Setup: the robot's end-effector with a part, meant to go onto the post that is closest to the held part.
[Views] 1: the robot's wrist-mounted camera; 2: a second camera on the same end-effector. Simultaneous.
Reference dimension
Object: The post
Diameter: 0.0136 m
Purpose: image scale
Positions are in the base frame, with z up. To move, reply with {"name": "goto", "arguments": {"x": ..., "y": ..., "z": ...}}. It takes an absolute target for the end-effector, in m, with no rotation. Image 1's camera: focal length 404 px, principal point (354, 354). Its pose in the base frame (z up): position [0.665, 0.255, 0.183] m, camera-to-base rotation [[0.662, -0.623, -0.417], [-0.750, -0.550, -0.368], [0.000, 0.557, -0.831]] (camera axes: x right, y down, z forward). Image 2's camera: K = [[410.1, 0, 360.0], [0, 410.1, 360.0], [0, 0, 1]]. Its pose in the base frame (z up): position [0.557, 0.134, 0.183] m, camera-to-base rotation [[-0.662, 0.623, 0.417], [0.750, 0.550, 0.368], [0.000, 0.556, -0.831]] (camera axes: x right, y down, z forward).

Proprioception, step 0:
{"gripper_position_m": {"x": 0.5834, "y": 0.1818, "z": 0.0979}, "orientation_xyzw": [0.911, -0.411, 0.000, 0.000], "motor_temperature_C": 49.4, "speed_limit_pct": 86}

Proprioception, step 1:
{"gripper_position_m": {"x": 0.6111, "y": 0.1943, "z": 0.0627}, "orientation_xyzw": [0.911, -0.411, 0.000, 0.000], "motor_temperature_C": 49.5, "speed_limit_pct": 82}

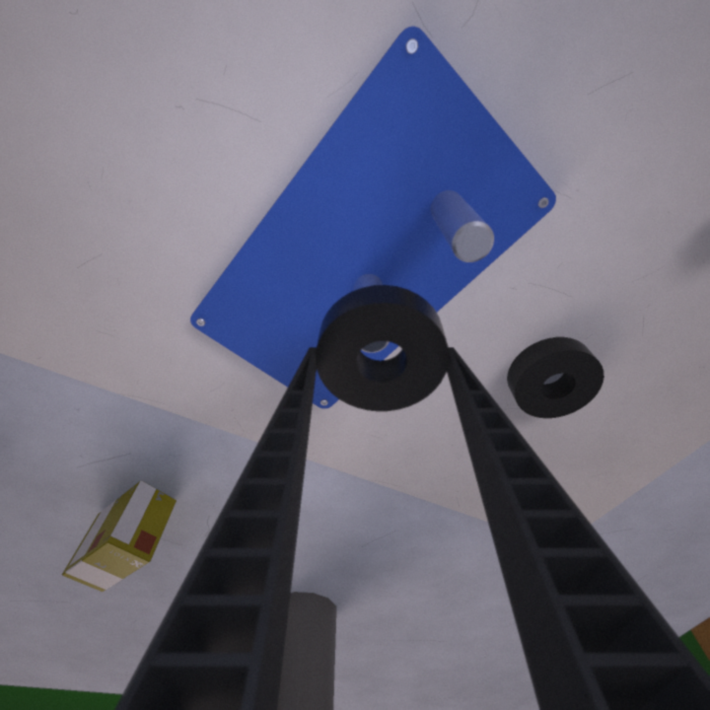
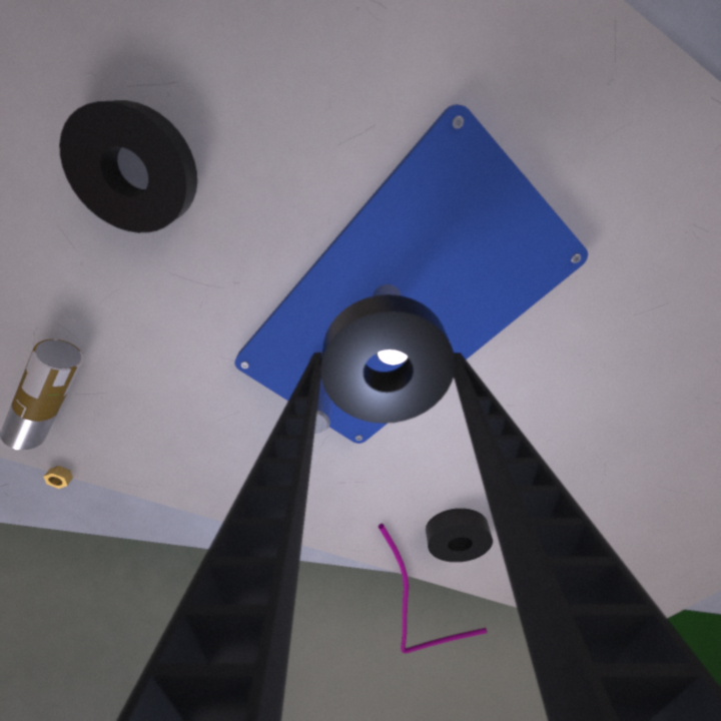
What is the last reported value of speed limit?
82%
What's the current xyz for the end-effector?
{"x": 0.6111, "y": 0.1943, "z": 0.0627}
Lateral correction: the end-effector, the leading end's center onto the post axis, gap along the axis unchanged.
{"name": "goto", "arguments": {"x": 0.6092, "y": 0.1969, "z": 0.0627}}
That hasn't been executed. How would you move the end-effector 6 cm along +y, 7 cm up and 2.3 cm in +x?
{"name": "goto", "arguments": {"x": 0.6341, "y": 0.2543, "z": 0.1327}}
